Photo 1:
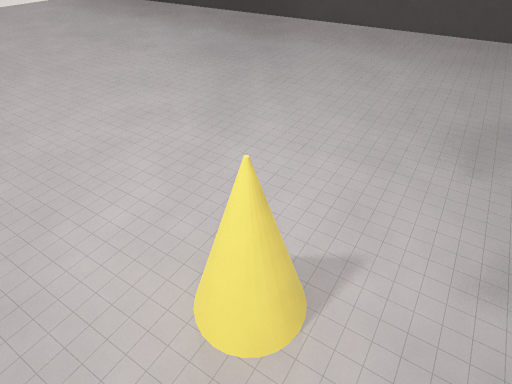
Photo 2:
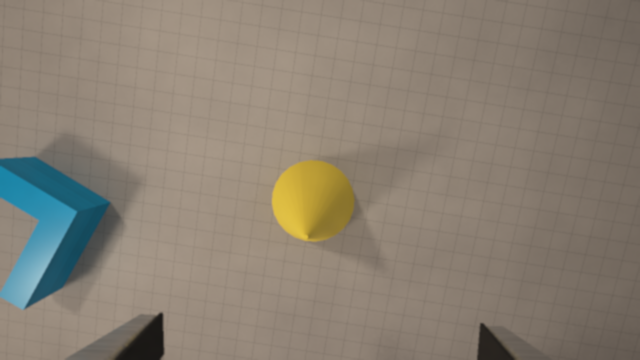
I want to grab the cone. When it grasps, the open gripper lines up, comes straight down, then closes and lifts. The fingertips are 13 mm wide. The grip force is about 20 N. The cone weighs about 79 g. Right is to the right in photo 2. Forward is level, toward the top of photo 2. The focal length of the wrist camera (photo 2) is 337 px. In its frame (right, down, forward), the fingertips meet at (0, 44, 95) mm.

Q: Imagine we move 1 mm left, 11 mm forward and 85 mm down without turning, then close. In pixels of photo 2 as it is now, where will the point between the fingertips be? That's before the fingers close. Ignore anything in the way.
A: (320, 224)

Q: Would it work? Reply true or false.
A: true
